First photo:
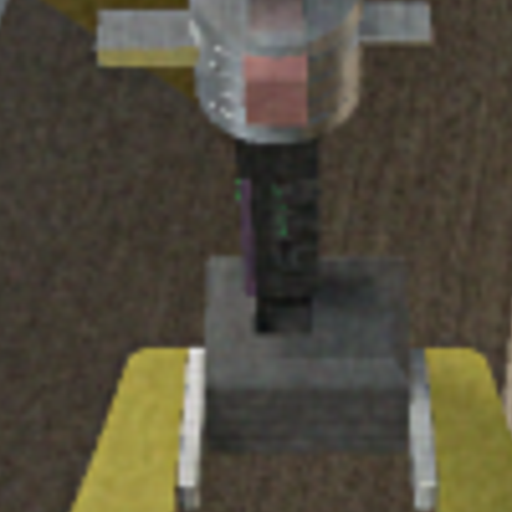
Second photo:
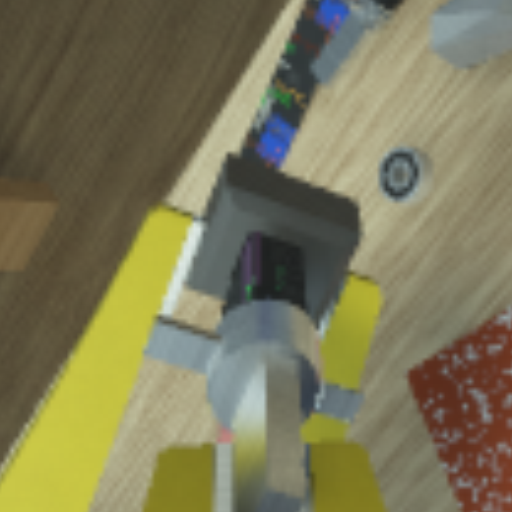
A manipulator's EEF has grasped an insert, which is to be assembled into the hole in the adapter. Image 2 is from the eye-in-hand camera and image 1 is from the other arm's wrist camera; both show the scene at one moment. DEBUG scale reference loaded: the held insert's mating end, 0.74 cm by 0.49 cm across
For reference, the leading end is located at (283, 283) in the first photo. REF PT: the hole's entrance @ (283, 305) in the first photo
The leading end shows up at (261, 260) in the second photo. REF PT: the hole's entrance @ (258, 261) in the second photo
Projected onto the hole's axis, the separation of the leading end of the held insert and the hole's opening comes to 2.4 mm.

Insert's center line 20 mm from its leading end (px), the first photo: (280, 154)
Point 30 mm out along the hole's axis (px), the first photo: (279, 106)
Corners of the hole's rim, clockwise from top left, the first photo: (258, 278), (309, 278), (309, 334), (257, 334)
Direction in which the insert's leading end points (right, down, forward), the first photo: [0.00, 0.58, 0.81]
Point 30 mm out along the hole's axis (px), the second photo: (260, 354)
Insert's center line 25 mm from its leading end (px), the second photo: (263, 337)
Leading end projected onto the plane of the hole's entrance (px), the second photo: (261, 254)
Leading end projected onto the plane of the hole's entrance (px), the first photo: (283, 296)

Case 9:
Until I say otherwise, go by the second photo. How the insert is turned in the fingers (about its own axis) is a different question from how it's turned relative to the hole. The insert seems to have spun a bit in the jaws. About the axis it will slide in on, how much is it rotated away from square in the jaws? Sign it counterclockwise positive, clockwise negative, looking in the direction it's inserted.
-22°

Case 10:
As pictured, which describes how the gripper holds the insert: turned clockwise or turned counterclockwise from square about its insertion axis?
It's held turned clockwise from square.

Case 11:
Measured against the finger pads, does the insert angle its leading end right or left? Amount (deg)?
0°

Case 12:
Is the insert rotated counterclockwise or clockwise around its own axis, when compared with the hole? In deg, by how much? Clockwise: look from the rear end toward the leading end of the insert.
0°

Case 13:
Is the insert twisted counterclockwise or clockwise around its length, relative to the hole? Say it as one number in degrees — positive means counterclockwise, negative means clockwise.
0

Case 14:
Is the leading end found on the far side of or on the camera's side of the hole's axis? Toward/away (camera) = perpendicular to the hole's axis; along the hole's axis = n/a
Camera's side

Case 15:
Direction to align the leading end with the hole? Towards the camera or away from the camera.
Away
